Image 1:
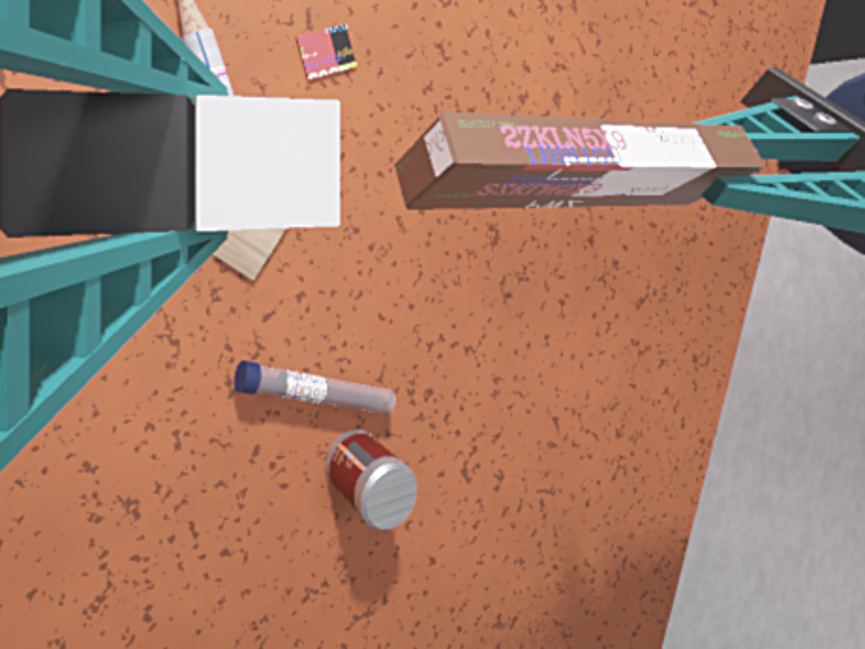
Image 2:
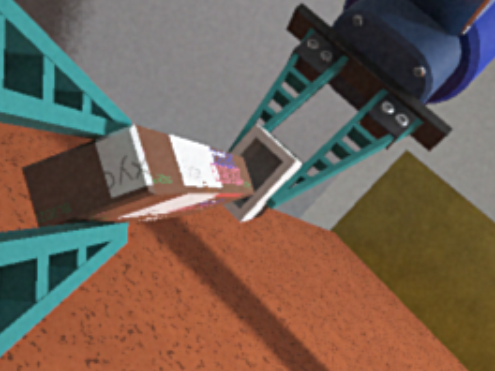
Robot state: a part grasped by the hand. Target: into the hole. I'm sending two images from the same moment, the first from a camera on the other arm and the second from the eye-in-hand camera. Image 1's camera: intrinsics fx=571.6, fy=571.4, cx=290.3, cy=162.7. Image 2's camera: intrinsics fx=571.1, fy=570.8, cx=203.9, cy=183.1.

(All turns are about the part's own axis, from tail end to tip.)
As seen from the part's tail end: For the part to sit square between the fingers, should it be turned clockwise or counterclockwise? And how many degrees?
clockwise, 20°
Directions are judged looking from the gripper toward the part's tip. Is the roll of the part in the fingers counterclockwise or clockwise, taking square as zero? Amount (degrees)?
counterclockwise, 20°
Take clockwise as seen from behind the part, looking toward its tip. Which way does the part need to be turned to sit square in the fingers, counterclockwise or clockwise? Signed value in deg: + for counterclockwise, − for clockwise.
-20
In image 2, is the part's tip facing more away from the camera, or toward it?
away
